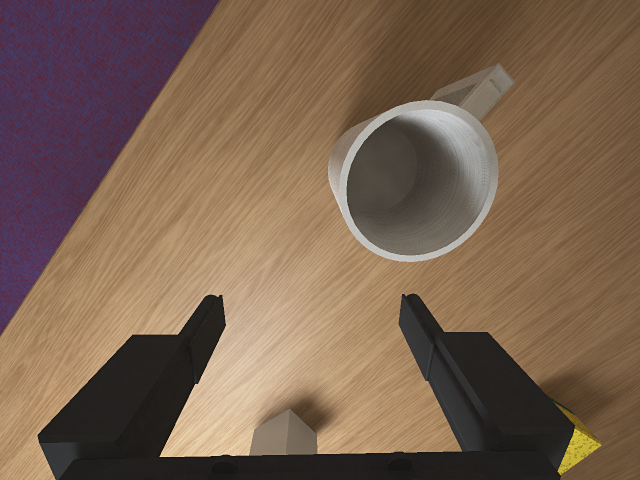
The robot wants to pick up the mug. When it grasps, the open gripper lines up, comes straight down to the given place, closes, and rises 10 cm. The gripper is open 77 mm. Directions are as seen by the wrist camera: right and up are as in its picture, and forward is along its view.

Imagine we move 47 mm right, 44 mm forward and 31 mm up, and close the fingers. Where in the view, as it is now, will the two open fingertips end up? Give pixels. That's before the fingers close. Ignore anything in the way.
[328, 239] and [456, 239]

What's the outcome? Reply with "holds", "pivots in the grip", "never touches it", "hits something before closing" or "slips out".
slips out

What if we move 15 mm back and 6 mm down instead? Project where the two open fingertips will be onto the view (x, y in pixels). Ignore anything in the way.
[211, 335] and [410, 333]

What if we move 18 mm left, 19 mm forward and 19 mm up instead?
[202, 263] and [355, 262]

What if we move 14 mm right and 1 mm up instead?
[257, 307] and [432, 306]

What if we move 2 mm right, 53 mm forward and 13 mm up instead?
[257, 268] and [379, 267]

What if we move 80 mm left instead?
[40, 310] and [219, 309]

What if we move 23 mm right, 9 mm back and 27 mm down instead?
[272, 382] and [460, 380]

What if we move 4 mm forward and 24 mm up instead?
[227, 254] and [397, 254]
